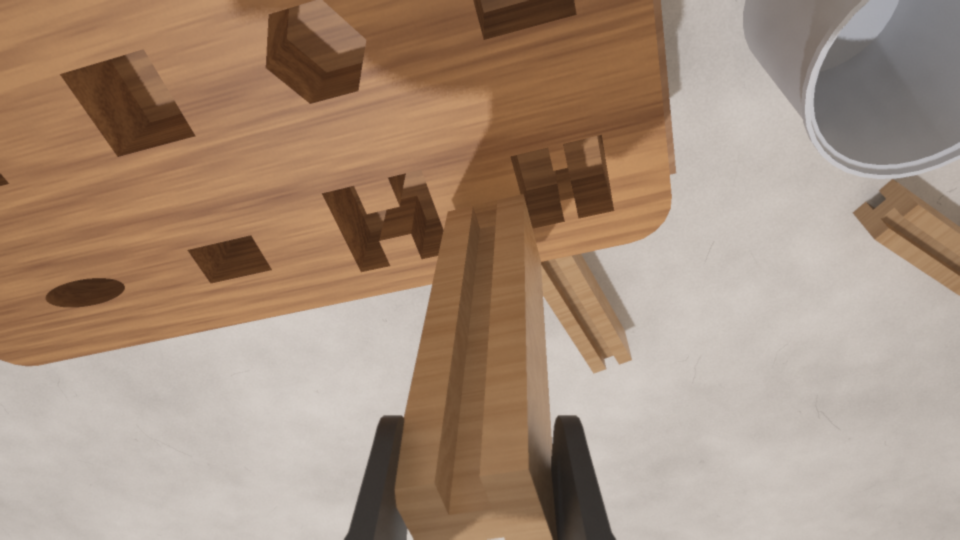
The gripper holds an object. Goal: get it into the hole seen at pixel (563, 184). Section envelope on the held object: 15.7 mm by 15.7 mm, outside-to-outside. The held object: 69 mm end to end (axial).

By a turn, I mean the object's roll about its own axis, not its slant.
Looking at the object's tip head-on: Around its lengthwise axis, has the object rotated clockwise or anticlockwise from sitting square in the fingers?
Clockwise
